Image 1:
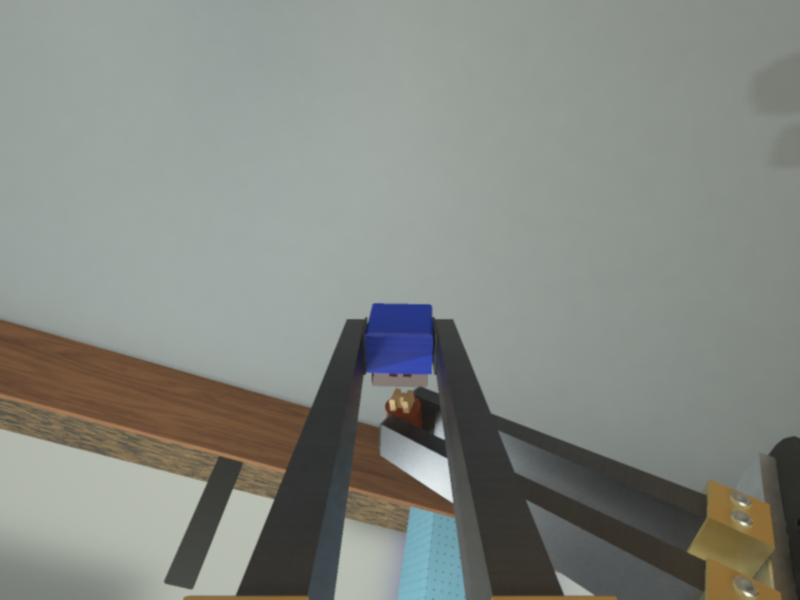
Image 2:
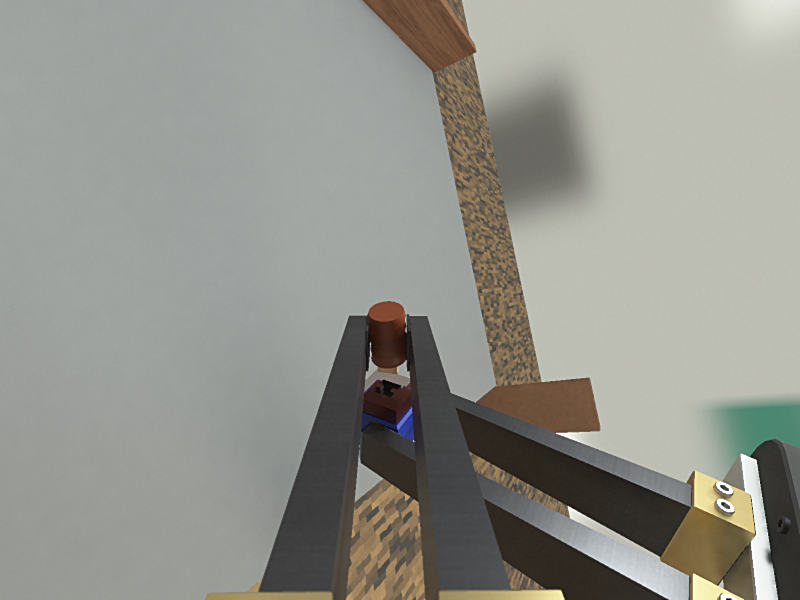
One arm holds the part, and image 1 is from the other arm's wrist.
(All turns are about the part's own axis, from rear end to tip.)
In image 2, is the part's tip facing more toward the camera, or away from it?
Away
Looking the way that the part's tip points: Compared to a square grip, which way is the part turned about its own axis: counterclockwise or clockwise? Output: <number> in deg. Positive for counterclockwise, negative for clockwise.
-14
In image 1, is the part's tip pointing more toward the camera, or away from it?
Toward
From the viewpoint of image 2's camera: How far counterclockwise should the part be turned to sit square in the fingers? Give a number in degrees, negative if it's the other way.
14
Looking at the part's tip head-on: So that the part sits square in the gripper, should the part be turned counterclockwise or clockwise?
Clockwise
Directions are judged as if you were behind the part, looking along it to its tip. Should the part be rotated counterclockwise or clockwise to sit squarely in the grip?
Counterclockwise
